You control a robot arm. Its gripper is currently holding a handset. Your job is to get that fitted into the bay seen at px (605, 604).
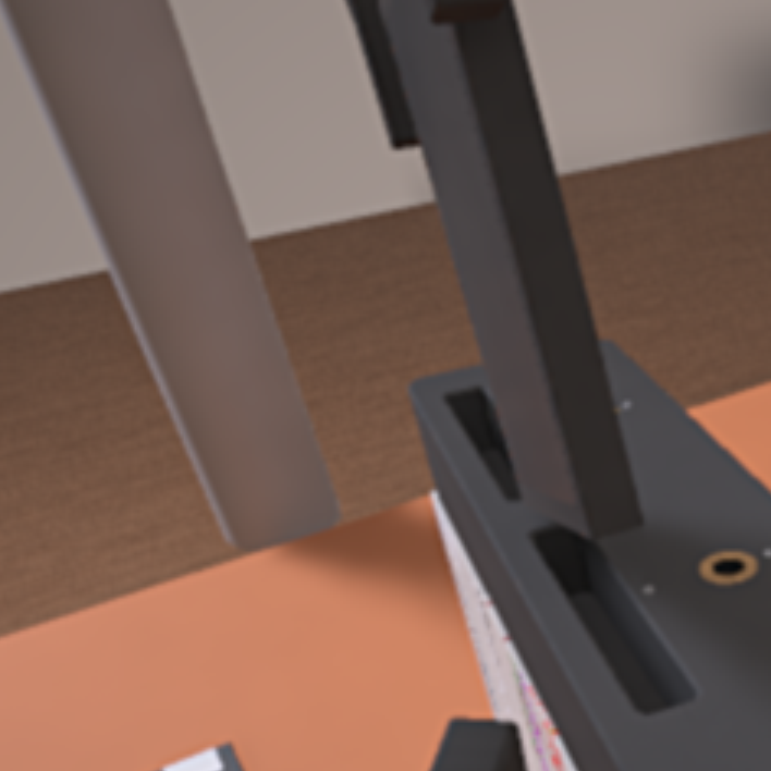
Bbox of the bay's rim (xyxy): [528, 519, 701, 714]
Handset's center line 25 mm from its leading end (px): (539, 379)
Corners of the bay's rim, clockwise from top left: (528, 532), (576, 519), (701, 694), (641, 714)

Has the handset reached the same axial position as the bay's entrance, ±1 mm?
No
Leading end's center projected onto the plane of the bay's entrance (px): (588, 578)

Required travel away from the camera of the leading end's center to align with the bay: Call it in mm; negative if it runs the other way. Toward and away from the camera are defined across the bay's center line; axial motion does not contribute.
-10.1

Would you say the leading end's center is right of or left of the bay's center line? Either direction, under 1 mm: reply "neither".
Left

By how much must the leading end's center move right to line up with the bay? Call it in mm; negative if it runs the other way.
2.3

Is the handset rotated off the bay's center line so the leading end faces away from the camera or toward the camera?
Toward

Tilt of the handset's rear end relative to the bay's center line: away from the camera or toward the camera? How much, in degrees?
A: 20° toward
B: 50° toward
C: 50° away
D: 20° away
D

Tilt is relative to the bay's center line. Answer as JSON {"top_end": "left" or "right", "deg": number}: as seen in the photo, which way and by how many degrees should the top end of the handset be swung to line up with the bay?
{"top_end": "right", "deg": 5}

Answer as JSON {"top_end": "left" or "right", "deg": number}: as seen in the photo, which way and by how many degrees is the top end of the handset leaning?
{"top_end": "left", "deg": 5}
